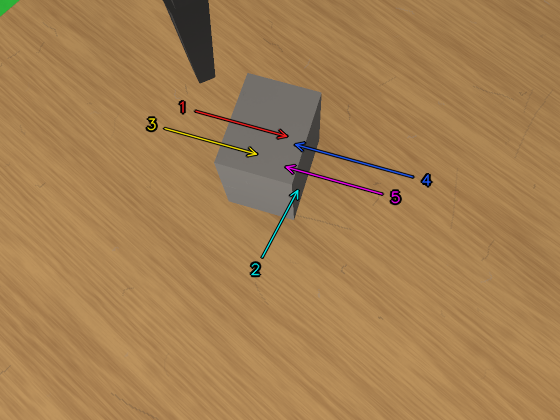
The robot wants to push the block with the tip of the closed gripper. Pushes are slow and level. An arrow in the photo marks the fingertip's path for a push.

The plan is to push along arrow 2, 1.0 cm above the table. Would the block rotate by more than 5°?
Yes
